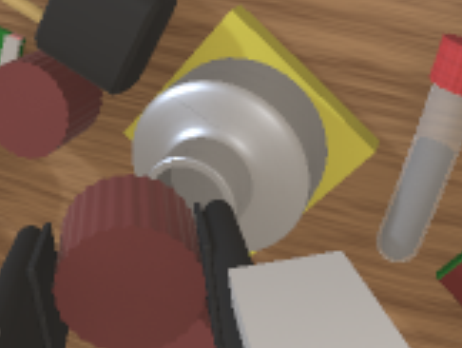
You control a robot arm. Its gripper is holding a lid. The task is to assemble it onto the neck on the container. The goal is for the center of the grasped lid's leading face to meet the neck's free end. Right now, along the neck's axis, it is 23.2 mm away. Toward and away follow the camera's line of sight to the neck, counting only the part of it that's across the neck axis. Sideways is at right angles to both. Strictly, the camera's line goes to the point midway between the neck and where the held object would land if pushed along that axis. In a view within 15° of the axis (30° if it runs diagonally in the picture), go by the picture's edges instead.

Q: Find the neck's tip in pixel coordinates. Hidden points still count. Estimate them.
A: (187, 204)
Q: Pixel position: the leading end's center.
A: (128, 235)
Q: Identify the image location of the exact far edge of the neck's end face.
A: (162, 231)
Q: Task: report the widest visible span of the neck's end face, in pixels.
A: 96 px
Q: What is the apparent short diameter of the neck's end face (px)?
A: 77 px
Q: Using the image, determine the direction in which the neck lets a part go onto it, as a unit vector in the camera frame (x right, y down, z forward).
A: [0.44, -0.36, 0.82]
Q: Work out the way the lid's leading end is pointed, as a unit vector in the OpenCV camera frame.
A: [-0.04, -0.34, 0.94]
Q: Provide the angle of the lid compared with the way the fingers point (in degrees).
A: 9°
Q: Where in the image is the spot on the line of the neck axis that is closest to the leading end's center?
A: (145, 251)
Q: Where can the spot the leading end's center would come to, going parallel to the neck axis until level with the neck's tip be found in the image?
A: (172, 189)
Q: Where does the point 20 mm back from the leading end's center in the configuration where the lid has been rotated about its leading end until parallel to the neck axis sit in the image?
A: (82, 283)
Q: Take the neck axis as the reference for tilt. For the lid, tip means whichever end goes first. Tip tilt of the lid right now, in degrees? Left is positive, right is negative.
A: +20°
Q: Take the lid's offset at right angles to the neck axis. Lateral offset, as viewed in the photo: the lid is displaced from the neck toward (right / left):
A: Left
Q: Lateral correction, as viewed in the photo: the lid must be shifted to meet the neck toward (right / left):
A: Right
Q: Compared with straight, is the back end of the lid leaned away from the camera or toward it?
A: Toward the camera
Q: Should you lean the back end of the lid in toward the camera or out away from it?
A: away
